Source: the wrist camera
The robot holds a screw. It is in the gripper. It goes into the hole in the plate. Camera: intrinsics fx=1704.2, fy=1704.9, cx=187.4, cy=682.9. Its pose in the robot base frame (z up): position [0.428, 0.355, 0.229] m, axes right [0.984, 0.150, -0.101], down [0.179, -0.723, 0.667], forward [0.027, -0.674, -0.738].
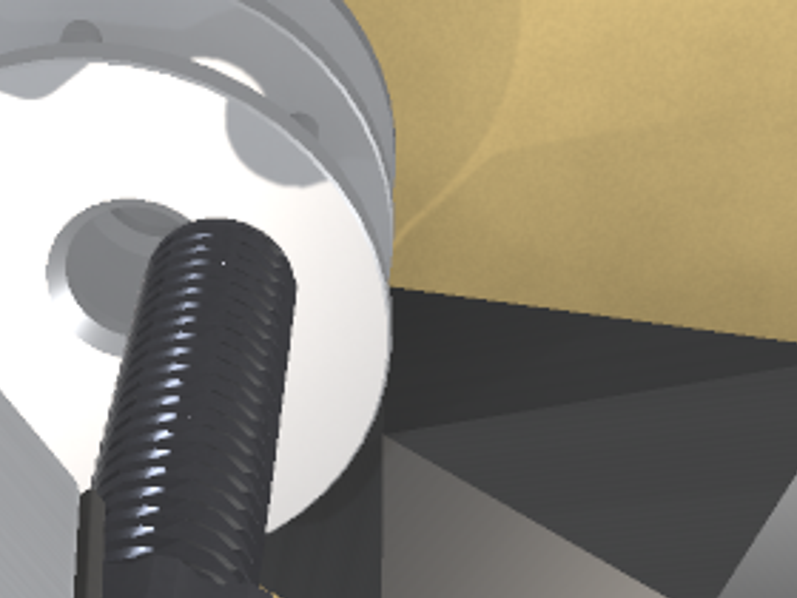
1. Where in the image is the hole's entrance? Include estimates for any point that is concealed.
[134, 282]

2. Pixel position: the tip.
[220, 283]

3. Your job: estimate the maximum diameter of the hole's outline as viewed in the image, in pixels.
146 px

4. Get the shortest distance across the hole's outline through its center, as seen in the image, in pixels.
128 px

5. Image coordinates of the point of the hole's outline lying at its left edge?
[63, 265]

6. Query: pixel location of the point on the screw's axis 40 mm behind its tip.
[174, 528]

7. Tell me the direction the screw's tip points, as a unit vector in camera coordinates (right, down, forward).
[0.11, -0.69, 0.71]

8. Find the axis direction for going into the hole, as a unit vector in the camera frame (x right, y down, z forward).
[0.10, -0.67, 0.74]

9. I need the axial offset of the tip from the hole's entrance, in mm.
21.3 mm

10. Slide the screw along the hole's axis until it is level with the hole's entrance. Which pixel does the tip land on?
[237, 189]

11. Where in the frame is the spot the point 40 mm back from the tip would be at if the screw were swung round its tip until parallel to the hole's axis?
[179, 516]

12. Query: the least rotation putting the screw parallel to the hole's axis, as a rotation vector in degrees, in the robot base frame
[-2, 0, 0]

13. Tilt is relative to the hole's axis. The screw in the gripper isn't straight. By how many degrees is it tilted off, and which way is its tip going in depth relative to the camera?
2°, tip toward the camera

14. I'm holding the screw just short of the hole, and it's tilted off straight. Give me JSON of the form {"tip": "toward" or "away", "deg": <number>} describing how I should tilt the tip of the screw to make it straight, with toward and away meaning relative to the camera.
{"tip": "away", "deg": 2}

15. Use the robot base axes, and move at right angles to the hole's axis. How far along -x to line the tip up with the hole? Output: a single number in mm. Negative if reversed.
+9.8

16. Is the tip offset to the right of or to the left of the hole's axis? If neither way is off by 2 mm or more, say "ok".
right

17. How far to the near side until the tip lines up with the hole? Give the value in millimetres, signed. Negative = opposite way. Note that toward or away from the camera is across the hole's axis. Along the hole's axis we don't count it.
-14.2

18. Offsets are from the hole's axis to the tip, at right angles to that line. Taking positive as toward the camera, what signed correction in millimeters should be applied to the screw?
-14.2 mm

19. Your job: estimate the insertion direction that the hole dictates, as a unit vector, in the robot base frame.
[0.00, 0.00, -1.00]

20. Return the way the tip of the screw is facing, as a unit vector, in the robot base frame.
[0.01, 0.04, -1.00]

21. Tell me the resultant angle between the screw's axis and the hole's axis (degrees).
2°
